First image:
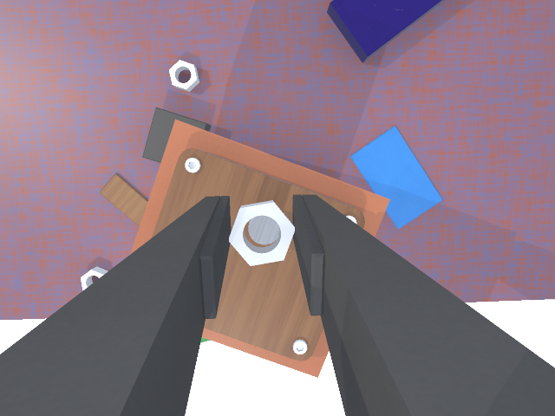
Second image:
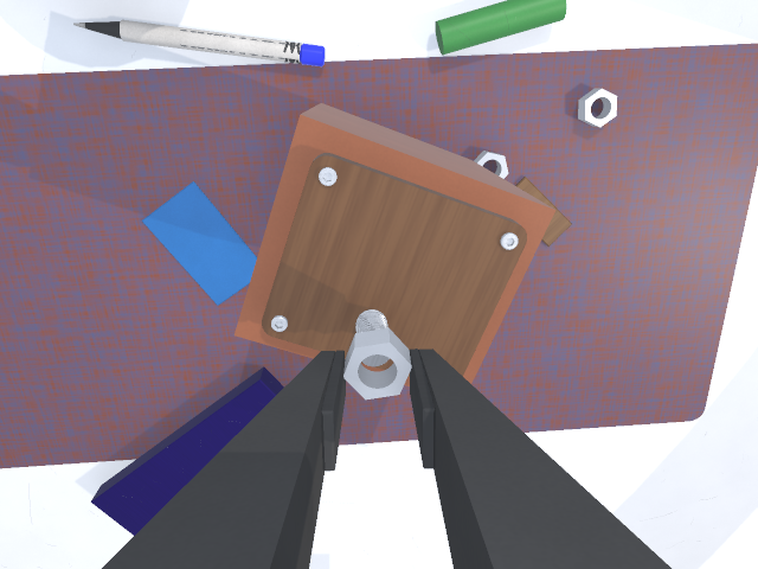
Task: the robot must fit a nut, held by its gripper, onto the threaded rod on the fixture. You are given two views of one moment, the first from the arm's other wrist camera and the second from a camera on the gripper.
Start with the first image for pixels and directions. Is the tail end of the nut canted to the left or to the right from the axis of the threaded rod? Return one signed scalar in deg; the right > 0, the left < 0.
2

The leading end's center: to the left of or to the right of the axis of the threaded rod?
Left

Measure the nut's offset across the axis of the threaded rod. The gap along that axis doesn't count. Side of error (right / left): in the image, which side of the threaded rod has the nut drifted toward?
Left

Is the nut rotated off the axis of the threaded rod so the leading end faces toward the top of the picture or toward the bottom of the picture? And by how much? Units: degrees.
1 deg down

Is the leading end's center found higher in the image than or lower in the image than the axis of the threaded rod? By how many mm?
0.1 mm higher
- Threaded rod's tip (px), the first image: [264, 229]
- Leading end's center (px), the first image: [261, 229]
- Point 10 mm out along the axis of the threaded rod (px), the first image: [263, 235]
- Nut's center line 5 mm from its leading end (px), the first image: [261, 232]
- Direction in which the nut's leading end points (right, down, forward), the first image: [-0.04, -0.09, 1.00]
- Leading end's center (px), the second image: [377, 355]
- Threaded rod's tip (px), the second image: [374, 352]
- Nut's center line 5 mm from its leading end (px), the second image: [377, 364]
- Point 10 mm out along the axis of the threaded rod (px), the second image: [376, 370]
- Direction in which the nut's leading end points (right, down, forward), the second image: [-0.01, -0.37, 0.93]
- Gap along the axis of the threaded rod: 1.8 mm
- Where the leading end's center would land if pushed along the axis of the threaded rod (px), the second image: [376, 352]
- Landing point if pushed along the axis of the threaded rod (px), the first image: [262, 228]
